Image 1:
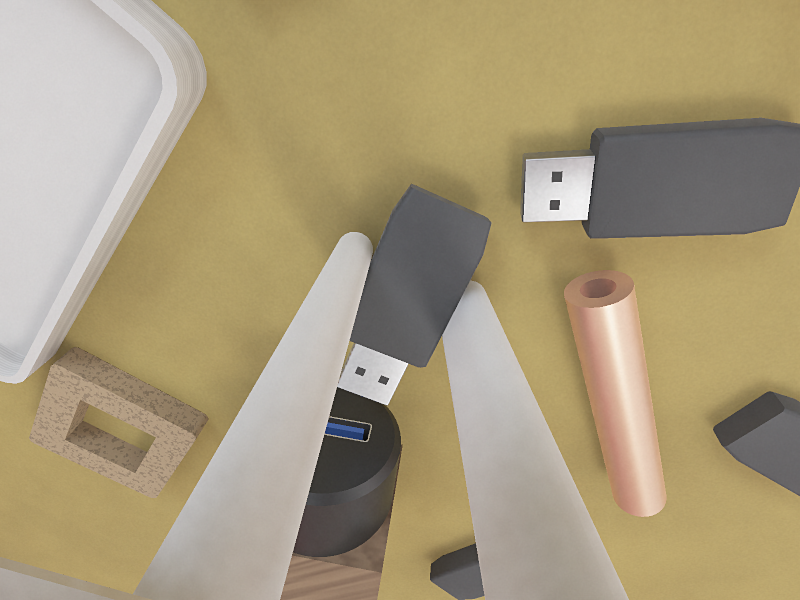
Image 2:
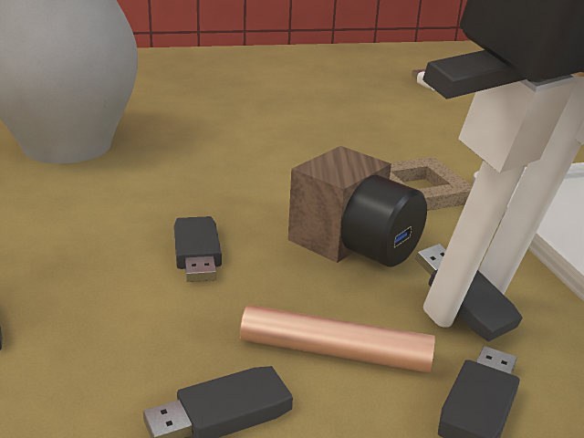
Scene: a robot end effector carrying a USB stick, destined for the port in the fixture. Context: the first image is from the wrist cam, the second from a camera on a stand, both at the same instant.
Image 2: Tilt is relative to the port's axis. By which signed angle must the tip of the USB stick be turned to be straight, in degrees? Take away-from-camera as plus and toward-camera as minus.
-6°
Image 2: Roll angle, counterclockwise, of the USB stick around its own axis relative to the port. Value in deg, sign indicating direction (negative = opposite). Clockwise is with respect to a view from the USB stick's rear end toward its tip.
4
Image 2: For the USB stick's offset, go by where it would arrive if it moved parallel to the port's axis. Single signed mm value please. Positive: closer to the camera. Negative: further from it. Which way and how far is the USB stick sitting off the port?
3.7
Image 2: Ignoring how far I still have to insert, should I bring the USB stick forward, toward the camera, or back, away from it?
I should bring it back.
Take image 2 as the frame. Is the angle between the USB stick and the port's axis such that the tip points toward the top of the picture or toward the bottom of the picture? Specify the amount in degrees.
up, 20 degrees
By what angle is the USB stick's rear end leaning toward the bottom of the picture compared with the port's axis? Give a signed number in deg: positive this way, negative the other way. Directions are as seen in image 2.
20
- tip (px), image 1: (363, 391)
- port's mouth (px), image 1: (343, 428)
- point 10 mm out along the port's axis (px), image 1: (345, 398)
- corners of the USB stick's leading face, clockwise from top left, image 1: (338, 376), (388, 395), (387, 406), (335, 387)
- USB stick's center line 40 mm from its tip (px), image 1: (440, 225)
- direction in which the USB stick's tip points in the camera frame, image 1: [-0.40, 0.86, 0.32]
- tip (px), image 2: (427, 251)
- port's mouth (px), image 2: (402, 236)
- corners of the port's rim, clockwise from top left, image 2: (395, 237), (411, 226), (409, 236), (394, 247)
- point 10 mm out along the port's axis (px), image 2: (423, 245)
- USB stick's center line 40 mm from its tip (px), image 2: (496, 320)
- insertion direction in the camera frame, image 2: [-0.76, -0.34, 0.55]
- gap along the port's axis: 14.0 mm
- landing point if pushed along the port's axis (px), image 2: (397, 238)
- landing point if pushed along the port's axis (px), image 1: (359, 433)
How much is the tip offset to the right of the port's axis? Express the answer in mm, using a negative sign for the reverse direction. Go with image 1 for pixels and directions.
3.8
